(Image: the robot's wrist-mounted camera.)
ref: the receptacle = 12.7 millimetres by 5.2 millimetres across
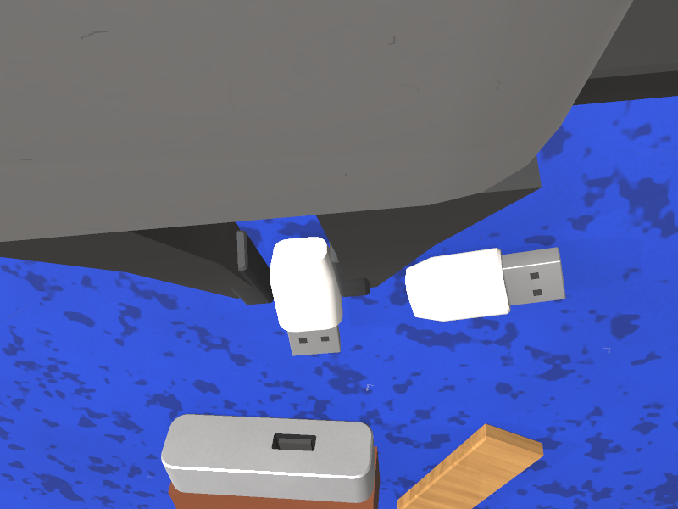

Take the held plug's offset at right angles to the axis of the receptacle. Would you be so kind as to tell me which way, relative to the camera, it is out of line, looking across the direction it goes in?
Toward the camera
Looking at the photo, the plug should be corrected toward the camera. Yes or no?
No
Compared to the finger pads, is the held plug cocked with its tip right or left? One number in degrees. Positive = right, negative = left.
0
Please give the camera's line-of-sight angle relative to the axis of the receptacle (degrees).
32 degrees
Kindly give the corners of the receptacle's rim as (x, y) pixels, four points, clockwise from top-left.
(274, 433), (316, 435), (314, 451), (271, 449)
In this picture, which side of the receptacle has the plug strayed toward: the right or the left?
It has strayed toward the right.
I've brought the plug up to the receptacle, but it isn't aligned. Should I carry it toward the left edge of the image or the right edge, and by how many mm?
The left edge, 10.9 mm
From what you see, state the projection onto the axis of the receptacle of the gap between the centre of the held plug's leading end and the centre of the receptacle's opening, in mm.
43.3 mm
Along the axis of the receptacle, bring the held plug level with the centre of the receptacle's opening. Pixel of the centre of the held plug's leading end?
(332, 441)
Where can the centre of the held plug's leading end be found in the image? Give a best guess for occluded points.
(316, 347)
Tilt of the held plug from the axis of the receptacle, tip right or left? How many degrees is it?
0 degrees
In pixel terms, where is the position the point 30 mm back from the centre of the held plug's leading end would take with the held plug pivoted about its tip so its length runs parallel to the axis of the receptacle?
(302, 261)
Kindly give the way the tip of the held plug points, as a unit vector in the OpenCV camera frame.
[0.09, 0.73, 0.68]
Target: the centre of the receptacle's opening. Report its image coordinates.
(294, 442)
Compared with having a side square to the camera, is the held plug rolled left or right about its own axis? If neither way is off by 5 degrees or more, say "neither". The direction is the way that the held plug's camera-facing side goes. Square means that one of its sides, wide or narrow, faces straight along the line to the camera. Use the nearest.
left
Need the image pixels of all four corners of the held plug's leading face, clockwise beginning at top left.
(292, 342), (340, 338), (340, 352), (292, 356)
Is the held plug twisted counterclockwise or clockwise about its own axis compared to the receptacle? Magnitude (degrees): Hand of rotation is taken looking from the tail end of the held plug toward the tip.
counterclockwise, 8 degrees
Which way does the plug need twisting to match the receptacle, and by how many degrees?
Clockwise, 8°
